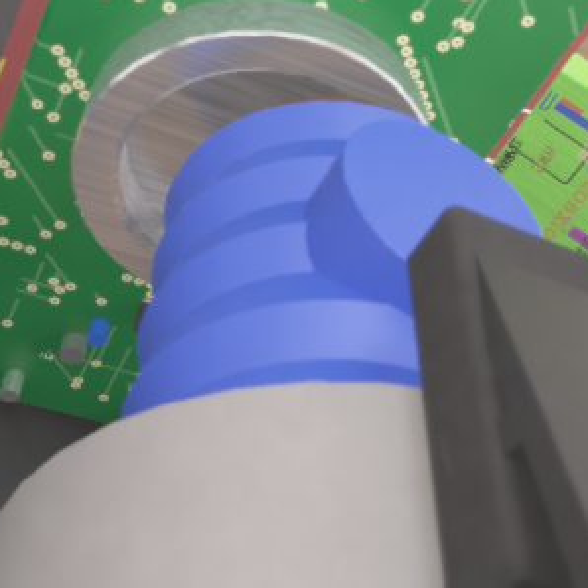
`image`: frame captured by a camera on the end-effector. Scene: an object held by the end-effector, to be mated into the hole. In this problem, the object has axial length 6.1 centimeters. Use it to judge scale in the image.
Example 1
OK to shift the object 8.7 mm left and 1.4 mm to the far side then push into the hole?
No. Swing the object's rear end 2 degrees right, pivoting on its tip. Then make that move, and push it straight in.

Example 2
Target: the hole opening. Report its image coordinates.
[255, 187]

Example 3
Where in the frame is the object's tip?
[325, 191]

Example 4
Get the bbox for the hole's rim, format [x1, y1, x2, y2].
[118, 75, 390, 282]

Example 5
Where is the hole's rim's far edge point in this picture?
[260, 282]

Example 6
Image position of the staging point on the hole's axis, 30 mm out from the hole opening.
[250, 391]

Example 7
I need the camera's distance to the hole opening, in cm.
11.5 cm

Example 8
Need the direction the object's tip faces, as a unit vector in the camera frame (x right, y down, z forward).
[0.00, -0.55, 0.84]

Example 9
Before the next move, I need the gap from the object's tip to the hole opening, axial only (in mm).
2.7 mm

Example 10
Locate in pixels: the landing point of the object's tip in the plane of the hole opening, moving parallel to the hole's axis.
[324, 177]
